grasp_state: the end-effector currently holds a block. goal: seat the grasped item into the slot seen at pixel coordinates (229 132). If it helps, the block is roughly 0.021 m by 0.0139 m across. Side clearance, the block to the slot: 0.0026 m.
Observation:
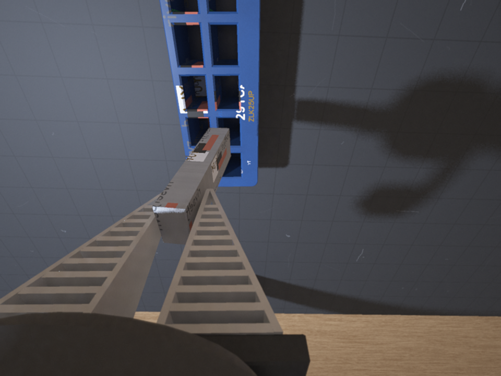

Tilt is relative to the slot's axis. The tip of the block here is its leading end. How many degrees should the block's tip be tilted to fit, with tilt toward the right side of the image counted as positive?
-7°

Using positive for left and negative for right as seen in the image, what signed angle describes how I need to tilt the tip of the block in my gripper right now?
7°

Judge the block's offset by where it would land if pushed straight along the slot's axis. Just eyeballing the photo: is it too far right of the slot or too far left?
It's too far left.

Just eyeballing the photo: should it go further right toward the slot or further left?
It should go further right.

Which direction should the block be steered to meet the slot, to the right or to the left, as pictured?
It should be steered to the right.

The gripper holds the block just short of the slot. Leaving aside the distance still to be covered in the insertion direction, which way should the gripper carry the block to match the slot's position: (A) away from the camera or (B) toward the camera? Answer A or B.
A

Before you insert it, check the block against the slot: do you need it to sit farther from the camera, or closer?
Farther

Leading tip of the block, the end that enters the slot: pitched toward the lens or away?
Toward the lens

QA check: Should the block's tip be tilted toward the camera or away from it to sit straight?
The tip should be tilted 4° away from the camera.

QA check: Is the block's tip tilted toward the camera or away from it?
The tip is tilted 4° toward the camera.
